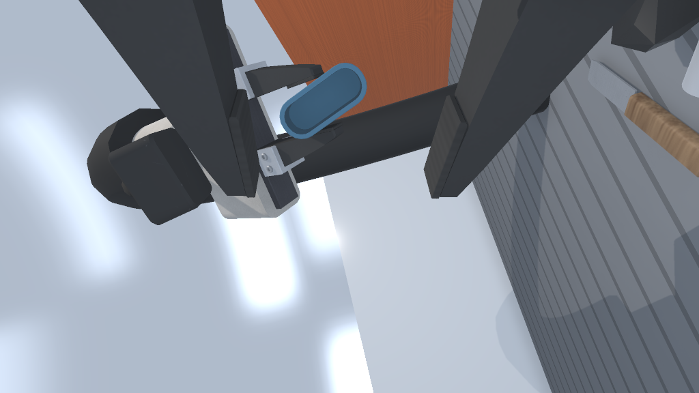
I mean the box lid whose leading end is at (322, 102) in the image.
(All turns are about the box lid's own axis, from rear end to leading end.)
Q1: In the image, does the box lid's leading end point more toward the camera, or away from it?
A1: Toward
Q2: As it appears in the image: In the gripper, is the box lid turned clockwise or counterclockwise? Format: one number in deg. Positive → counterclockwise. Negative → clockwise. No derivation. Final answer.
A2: 15
